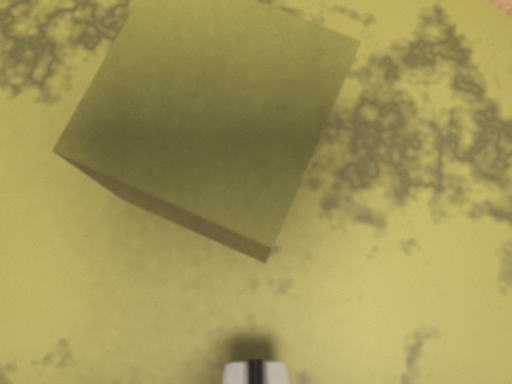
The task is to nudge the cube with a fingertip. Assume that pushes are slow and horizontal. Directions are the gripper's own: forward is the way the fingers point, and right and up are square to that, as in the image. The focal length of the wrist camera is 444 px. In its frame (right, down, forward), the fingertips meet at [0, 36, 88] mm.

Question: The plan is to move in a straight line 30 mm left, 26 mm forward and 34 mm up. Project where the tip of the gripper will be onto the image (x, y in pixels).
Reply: [115, 170]

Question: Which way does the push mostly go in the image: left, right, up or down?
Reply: up

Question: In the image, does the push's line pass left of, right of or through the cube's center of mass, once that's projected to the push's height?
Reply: Left of it

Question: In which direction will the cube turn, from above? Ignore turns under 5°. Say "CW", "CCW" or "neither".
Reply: CW
